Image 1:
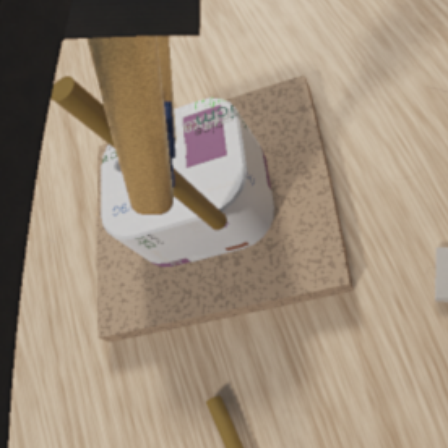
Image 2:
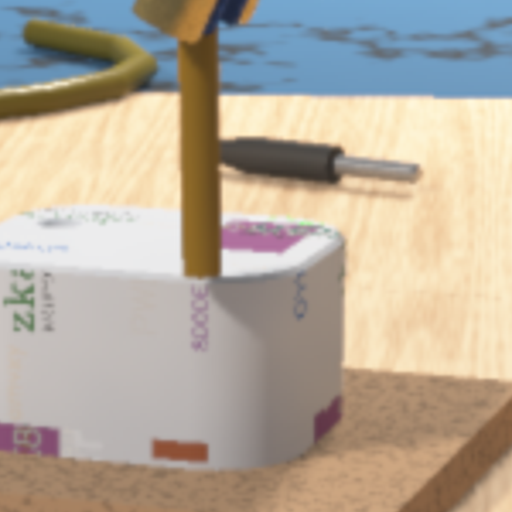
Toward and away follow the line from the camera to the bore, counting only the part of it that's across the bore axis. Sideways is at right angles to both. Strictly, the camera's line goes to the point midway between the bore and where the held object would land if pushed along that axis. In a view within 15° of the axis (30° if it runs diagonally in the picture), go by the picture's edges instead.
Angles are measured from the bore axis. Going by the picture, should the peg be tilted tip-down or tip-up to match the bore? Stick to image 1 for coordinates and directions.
tip-down
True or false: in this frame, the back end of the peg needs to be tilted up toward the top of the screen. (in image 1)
True
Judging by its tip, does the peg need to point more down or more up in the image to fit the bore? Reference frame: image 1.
down
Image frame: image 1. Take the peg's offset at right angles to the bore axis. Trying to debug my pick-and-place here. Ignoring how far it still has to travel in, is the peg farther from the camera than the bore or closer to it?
Closer
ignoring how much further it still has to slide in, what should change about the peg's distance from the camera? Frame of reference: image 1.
make it farther
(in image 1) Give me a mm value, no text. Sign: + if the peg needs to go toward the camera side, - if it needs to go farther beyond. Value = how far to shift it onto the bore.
-42.6
